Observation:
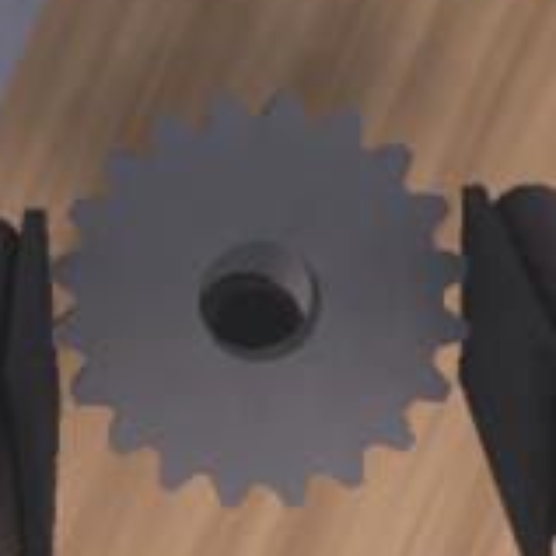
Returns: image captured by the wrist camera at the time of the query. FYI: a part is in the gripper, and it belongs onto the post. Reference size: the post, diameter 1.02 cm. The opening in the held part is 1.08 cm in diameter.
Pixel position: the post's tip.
(254, 330)

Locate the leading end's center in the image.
(253, 291)

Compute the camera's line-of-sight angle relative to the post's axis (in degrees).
4°

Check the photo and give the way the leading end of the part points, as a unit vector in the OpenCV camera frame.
[0.01, -0.07, 1.00]

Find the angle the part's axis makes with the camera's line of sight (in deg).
5°

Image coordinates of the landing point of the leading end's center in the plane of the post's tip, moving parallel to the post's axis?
(249, 289)

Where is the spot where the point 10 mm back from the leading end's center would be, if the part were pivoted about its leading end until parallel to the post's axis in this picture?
(258, 294)

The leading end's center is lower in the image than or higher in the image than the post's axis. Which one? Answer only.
Higher
